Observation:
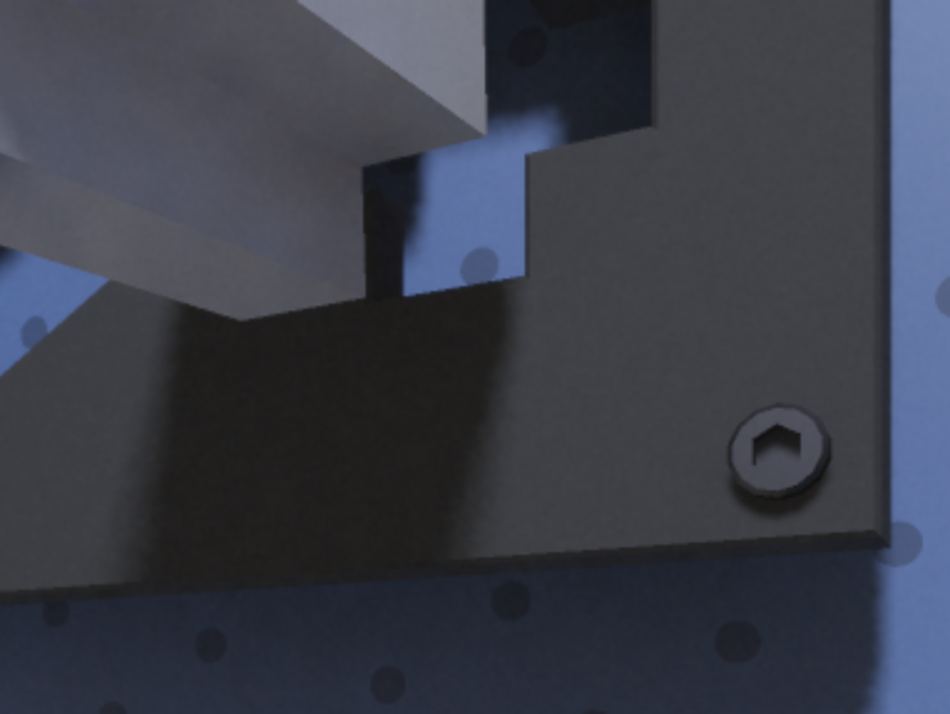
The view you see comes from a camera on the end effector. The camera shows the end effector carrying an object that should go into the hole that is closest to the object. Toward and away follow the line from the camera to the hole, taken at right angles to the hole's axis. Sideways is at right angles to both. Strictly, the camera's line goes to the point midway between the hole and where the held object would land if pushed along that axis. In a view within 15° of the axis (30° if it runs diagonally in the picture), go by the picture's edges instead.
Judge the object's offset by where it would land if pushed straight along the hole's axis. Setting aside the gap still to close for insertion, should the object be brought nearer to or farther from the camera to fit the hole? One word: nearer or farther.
nearer
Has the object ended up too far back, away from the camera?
Yes
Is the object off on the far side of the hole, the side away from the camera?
Yes
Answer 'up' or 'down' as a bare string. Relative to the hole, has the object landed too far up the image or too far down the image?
down
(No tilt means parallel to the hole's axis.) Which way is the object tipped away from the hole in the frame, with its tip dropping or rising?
rising
